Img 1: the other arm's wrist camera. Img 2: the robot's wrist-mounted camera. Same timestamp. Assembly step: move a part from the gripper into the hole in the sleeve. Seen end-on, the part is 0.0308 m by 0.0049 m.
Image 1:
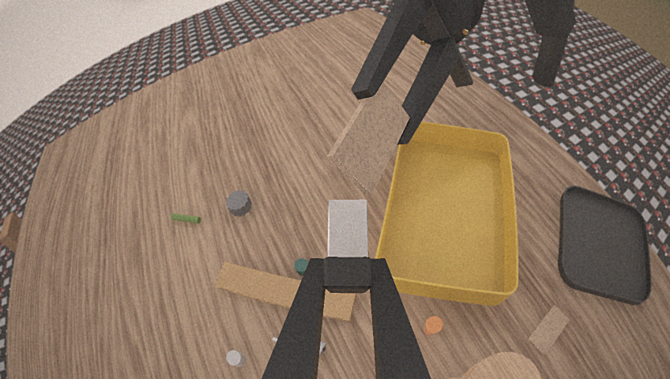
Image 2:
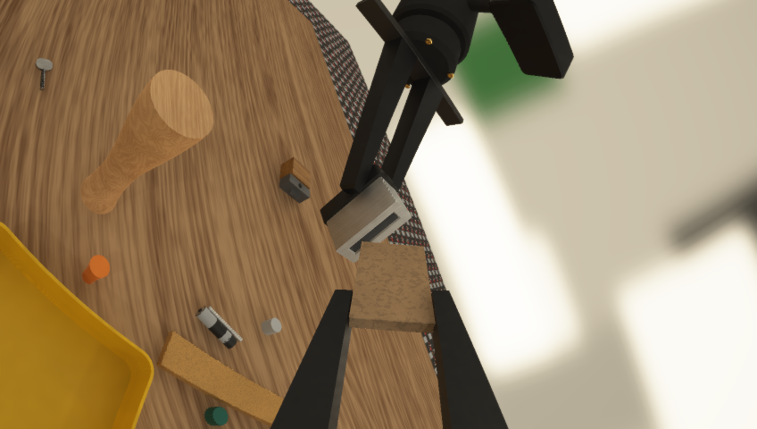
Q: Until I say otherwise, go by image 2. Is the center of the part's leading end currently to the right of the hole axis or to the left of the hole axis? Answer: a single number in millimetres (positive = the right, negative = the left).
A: 5

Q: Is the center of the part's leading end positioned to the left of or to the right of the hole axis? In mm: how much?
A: Right, 5 mm

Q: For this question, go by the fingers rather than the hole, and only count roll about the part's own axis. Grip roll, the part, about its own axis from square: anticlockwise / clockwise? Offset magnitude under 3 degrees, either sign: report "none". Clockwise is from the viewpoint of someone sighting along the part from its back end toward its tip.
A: Clockwise

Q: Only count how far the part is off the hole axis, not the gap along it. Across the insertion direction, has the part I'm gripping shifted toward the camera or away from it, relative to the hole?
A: It has shifted toward the camera.

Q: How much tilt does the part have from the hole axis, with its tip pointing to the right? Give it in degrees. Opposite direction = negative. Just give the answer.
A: 13

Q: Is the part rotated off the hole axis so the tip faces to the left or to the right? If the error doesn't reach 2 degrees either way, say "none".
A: Right

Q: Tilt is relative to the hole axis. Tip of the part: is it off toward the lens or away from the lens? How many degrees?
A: Away from the lens, 23°

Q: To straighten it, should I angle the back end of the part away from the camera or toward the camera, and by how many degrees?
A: Away from the camera, 23 degrees

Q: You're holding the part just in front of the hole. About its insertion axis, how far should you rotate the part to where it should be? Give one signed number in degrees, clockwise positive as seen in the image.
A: -43°
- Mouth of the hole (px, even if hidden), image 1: (347, 214)
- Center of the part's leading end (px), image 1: (350, 176)
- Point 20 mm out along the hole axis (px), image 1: (347, 176)
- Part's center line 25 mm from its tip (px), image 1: (370, 139)
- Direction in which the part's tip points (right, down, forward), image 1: [-0.45, 0.79, -0.41]
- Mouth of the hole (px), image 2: (374, 233)
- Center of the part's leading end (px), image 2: (392, 248)
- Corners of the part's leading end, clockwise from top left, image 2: (361, 241), (423, 246), (422, 254), (361, 249)
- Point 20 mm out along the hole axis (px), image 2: (386, 260)
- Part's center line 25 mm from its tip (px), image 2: (392, 275)
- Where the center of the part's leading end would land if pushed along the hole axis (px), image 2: (381, 226)
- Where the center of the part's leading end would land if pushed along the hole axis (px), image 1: (350, 210)

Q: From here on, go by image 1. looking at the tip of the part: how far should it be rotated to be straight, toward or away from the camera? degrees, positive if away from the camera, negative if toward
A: +7°

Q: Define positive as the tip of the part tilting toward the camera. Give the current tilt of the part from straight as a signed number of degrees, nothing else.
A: 7
